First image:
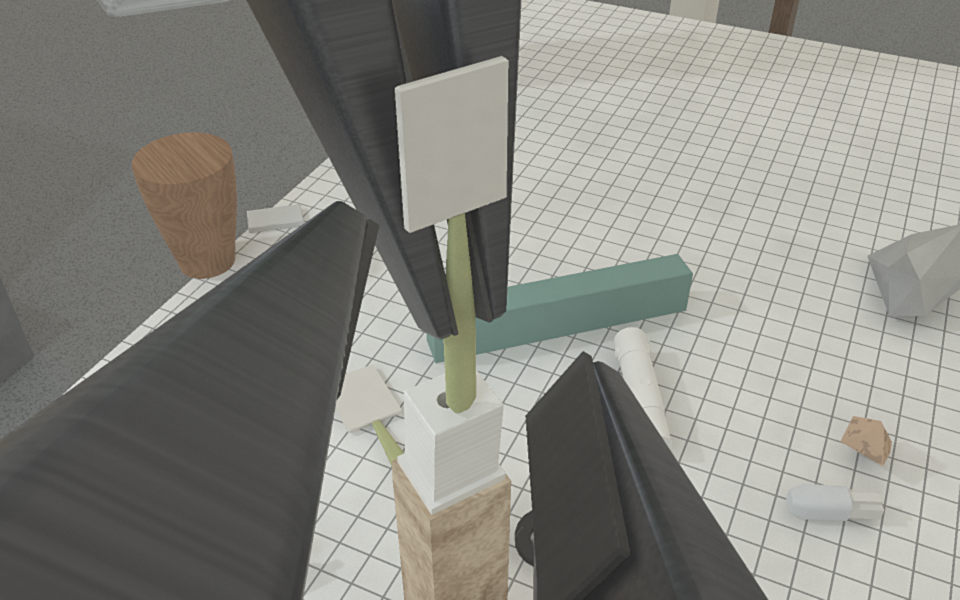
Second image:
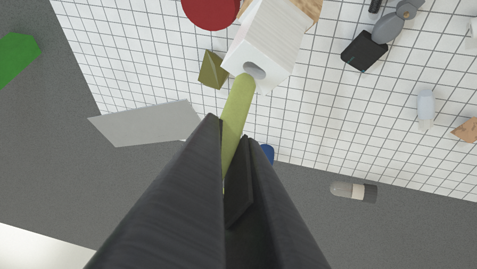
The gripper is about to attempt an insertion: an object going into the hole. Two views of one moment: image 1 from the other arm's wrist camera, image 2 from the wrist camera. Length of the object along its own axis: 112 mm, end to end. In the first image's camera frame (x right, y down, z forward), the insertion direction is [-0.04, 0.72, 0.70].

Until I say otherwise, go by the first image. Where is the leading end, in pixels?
x=461, y=407
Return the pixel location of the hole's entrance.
x=453, y=397
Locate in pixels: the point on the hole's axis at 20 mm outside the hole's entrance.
x=455, y=354
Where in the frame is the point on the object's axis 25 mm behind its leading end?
x=460, y=347
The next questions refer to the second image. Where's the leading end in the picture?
x=247, y=77
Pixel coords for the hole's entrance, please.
x=254, y=70
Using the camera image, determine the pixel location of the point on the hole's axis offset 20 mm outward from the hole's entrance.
x=240, y=104
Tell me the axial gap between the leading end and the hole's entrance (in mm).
0.3
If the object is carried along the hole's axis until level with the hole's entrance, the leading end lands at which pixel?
x=247, y=76
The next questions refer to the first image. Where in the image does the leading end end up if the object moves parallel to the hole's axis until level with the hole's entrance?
x=461, y=408
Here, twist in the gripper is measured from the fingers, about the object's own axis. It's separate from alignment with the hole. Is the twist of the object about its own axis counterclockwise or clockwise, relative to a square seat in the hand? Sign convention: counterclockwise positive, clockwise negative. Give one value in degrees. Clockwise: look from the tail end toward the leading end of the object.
2.3
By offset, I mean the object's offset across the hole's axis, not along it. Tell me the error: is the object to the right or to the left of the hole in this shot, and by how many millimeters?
To the right, 2.6 millimeters
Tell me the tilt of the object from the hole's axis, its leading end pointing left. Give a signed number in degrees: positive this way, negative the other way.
-2.7
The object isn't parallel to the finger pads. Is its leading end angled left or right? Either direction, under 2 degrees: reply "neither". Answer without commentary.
neither
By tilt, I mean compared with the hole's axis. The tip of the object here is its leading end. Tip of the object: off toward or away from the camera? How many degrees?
Toward, 5.5°
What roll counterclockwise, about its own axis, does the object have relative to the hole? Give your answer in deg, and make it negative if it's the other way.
2.4
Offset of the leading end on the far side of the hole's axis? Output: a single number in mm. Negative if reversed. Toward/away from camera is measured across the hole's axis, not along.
-4.5
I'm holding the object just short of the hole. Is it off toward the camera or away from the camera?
It's off toward the camera.
